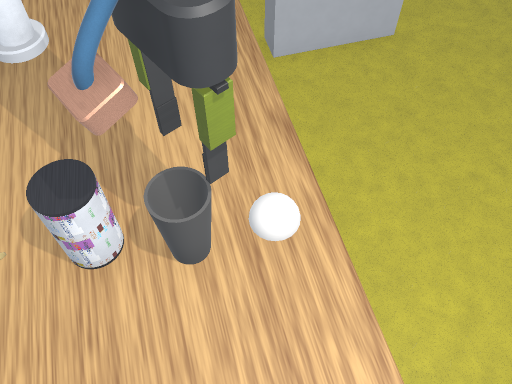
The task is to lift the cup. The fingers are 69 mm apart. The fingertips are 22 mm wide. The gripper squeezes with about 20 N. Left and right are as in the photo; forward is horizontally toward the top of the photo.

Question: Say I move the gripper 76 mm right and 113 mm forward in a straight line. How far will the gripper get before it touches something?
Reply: All the way
